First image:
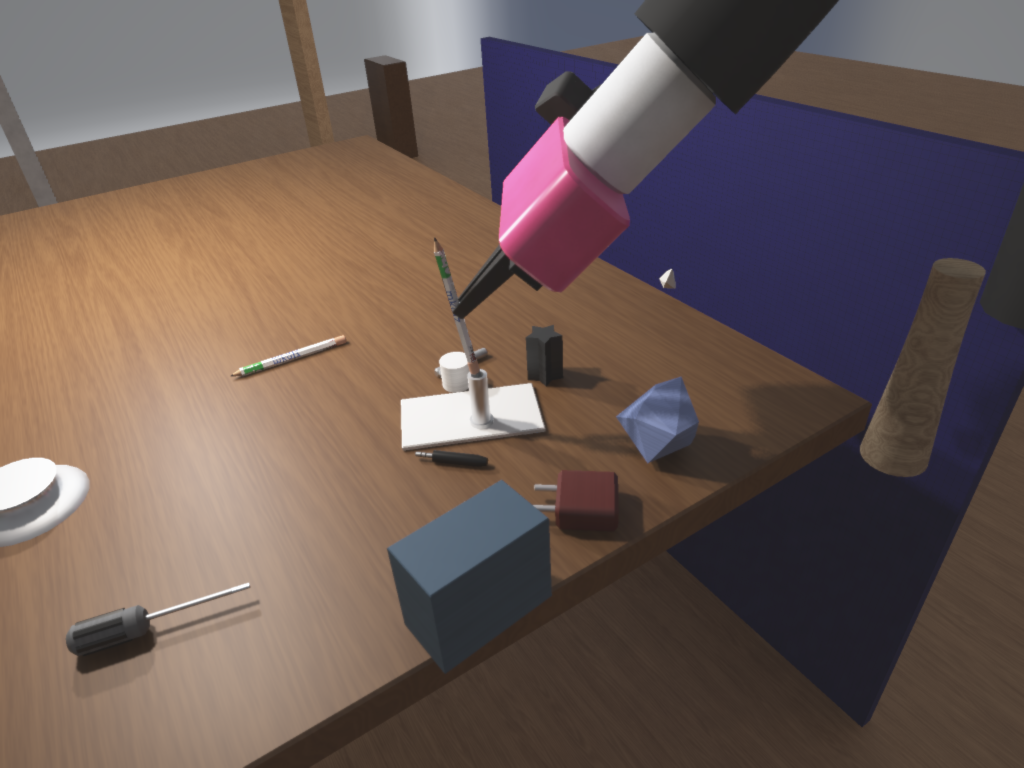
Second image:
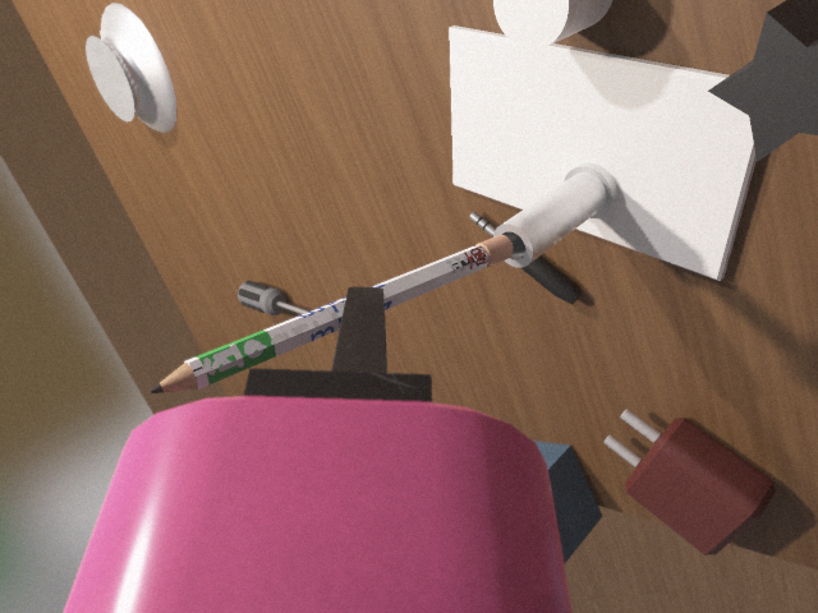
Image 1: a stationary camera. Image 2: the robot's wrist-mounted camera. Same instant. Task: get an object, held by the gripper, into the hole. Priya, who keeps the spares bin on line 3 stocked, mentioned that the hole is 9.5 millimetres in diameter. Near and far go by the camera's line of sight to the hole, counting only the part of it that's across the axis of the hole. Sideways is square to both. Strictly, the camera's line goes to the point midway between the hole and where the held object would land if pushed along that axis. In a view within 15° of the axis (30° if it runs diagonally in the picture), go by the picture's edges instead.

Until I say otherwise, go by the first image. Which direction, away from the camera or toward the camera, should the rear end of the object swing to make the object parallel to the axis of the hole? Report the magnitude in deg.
Toward, 4 deg
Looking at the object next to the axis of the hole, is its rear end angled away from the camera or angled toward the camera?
Away
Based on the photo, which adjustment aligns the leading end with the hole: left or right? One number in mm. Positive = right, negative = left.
1
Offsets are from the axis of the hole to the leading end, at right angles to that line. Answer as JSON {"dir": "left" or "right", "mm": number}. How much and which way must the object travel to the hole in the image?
{"dir": "right", "mm": 1}
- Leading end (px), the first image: (475, 372)
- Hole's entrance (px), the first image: (477, 374)
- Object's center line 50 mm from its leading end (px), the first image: (457, 312)
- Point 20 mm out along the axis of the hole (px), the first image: (474, 351)
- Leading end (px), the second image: (506, 245)
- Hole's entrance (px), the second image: (512, 246)
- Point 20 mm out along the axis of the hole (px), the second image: (470, 276)
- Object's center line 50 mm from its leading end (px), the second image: (367, 303)
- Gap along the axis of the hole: 2 mm
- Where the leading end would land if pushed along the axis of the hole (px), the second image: (509, 243)
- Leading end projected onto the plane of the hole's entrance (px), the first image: (475, 374)
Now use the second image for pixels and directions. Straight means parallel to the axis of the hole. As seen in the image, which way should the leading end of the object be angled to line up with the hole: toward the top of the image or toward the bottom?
top
